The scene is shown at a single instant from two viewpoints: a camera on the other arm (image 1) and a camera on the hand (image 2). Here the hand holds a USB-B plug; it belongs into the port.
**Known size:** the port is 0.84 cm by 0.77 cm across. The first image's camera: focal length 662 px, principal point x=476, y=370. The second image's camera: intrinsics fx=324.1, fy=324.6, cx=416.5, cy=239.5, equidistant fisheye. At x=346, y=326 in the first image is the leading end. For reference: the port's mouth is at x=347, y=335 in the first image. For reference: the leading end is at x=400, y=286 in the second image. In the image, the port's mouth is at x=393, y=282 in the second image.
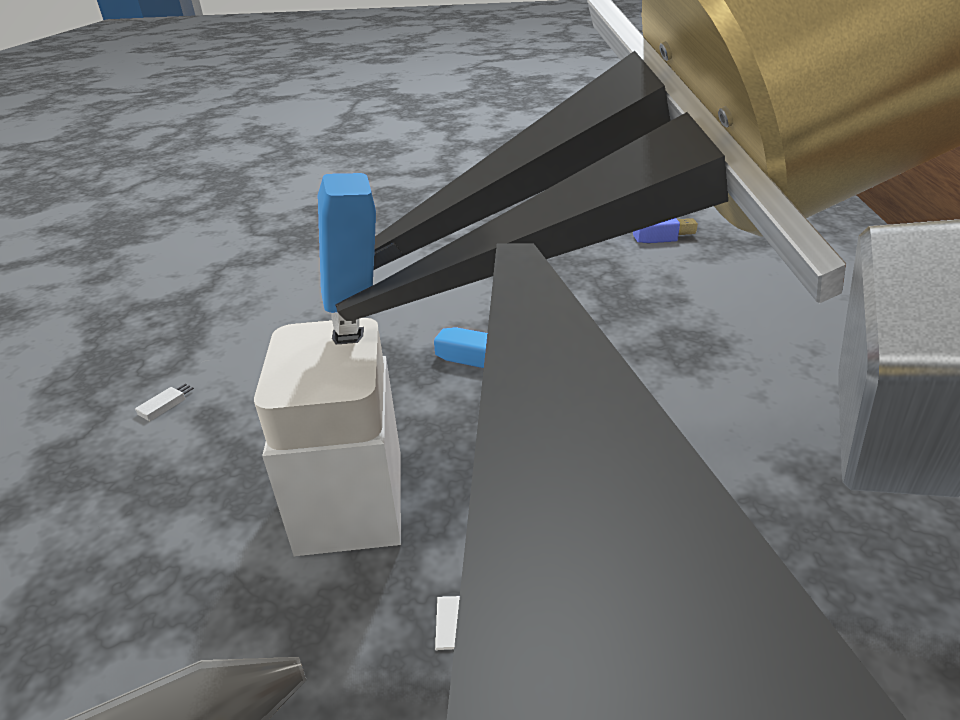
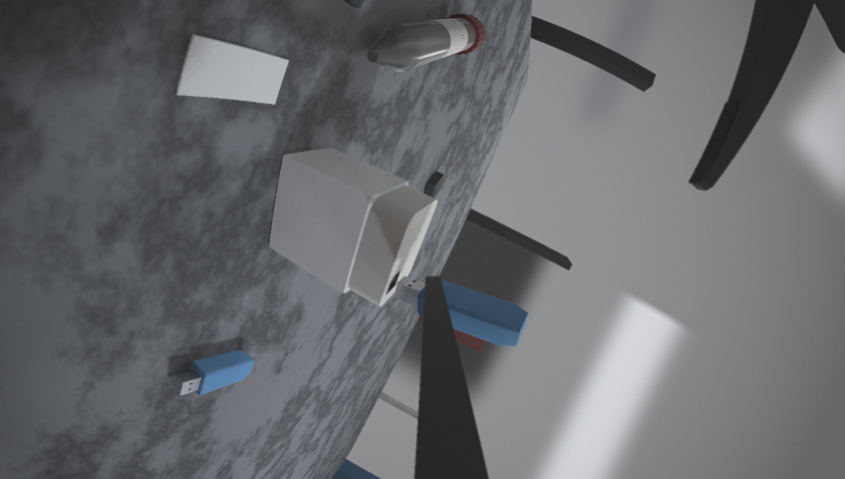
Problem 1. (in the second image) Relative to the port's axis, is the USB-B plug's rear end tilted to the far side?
no

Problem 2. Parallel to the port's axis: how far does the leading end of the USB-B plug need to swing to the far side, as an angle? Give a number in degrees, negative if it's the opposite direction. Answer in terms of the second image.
-17

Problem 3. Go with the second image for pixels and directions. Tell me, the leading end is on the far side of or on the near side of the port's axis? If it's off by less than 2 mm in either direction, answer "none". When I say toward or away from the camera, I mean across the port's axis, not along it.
none

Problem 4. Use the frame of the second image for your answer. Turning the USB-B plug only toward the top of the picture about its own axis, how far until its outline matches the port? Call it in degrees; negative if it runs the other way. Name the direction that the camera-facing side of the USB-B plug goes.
11

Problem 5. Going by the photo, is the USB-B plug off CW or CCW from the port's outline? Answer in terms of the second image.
It's off 11° CCW.

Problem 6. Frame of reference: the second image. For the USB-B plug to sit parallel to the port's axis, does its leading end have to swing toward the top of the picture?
yes
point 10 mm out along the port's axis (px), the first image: x=342, y=308
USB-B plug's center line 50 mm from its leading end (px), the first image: x=346, y=192
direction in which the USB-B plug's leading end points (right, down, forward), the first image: [-0.15, 0.64, 0.75]
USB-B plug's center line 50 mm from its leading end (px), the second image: x=515, y=327
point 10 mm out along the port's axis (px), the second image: x=414, y=293
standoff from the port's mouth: 3.5 mm
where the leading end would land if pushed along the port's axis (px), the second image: x=393, y=282
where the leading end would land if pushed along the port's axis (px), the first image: x=347, y=335

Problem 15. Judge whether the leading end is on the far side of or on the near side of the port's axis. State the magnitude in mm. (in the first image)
0.0 mm
